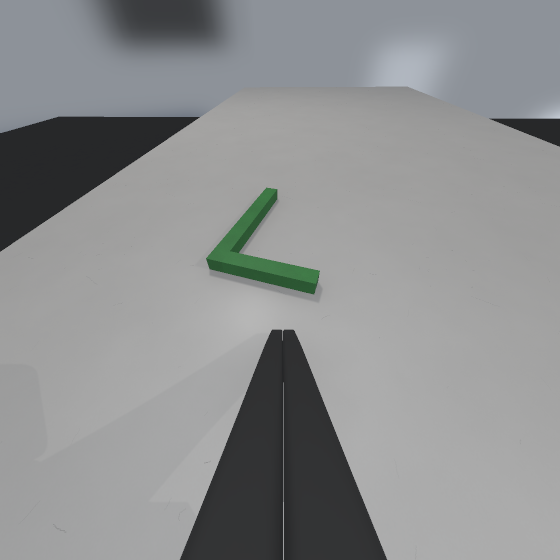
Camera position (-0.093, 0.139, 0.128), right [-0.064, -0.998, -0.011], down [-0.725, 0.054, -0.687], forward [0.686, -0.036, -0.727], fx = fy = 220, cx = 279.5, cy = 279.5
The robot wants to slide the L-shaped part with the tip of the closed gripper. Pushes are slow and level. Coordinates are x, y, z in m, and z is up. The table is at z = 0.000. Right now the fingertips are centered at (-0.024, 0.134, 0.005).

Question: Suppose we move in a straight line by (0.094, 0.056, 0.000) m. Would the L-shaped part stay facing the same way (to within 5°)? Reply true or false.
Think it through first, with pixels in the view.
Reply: The push goes from (282, 336) to (213, 246).
In the view, it goes mostly up.
The center of mass is at (255, 237).
The push's line passes left of the center of mass.
Pushing up, left of the center of mass, turns it clockwise.
Answer: false
